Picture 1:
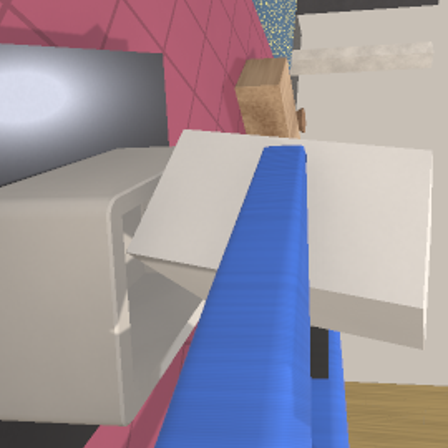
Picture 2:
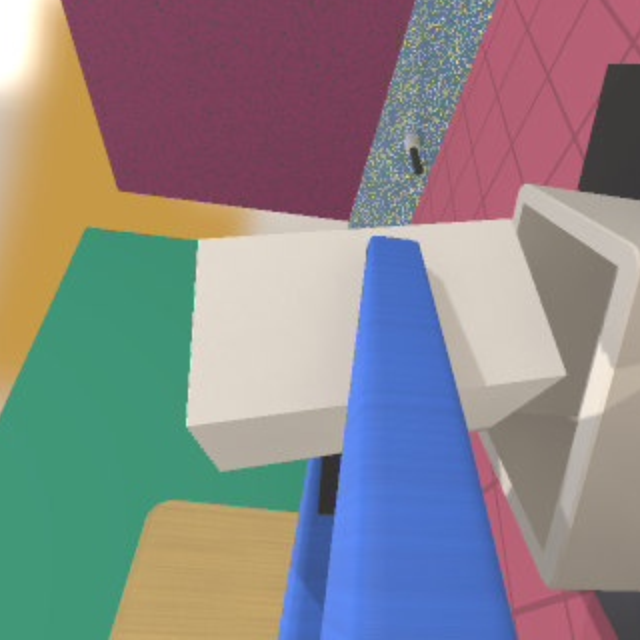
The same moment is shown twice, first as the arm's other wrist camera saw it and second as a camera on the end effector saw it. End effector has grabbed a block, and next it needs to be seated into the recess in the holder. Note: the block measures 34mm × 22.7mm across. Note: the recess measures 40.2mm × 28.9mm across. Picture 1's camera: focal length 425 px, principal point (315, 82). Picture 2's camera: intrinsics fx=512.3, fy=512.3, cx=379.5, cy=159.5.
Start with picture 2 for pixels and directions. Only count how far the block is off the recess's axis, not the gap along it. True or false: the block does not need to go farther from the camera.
True
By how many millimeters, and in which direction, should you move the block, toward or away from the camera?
5.2 mm toward the camera
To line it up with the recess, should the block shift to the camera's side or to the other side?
the camera's side
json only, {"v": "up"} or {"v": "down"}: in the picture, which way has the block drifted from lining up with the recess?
{"v": "up"}
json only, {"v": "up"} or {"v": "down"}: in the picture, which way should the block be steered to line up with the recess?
{"v": "down"}
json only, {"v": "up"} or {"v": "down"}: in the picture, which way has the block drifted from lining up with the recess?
{"v": "up"}
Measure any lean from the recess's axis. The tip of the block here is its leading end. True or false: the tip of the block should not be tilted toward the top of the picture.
True
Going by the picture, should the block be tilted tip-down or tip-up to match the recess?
tip-down
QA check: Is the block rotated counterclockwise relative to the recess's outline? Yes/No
No
